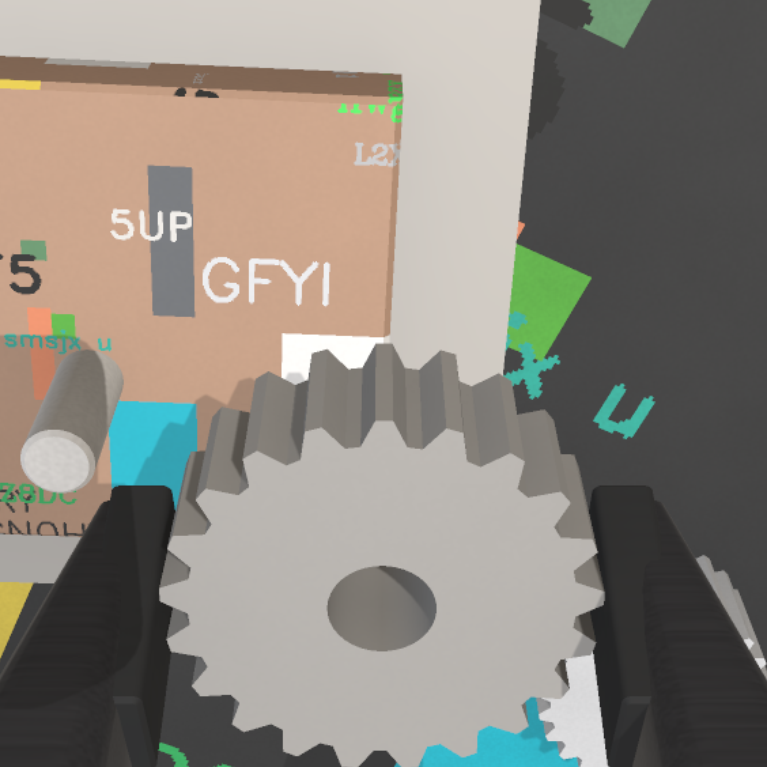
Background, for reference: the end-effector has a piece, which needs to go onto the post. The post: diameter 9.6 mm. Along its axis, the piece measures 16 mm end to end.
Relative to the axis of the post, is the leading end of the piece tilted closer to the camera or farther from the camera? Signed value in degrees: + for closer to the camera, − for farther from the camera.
2
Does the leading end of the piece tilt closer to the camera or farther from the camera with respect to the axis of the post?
closer
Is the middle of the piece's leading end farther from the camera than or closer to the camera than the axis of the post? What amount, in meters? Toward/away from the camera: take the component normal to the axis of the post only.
0.0128 m closer
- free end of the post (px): x=56, y=464
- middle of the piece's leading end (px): x=381, y=521
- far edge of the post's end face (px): x=53, y=490
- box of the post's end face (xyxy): [24, 436, 88, 491]
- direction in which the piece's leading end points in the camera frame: [0.00, -0.50, 0.87]
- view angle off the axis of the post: 34 deg
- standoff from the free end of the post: 0.0187 m
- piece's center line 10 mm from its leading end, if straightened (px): x=382, y=573
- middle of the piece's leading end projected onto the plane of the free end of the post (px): x=381, y=438
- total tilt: 2 deg
